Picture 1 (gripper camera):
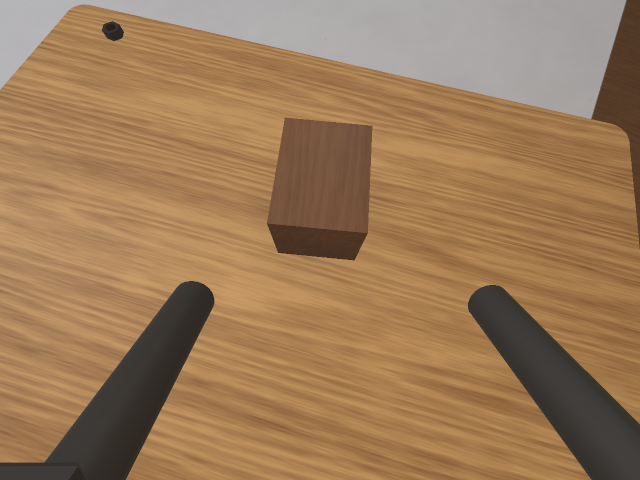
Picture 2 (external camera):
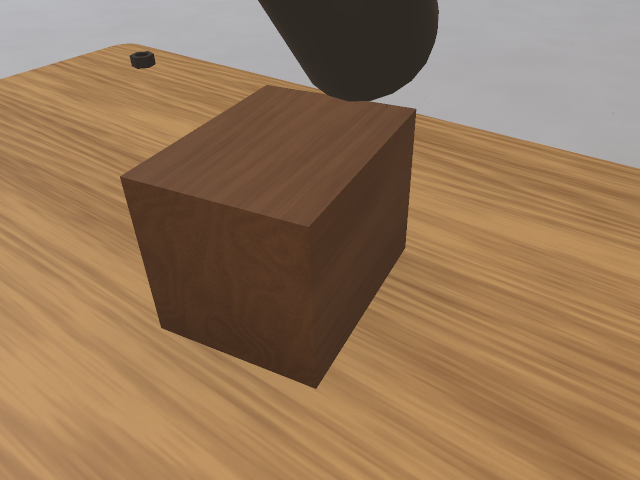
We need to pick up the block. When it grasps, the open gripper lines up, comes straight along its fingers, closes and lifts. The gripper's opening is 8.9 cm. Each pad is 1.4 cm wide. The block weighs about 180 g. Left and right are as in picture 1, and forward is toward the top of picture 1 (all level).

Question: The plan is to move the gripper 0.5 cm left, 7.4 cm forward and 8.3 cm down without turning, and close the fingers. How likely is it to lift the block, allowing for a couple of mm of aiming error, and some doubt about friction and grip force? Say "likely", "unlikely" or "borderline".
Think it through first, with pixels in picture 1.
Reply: Open fingertips: (257, 208) and (383, 210)
Their height above the table: 3.8 cm
Way in: clear.
The fingers overlap it by 3.4 cm from their tips.
Width at the pads: 6.2 cm
Once gripped, the pads press on it head-on.
Weight: about 180 g
Center of mass: (321, 193)
The pads can hold that.
Answer: likely
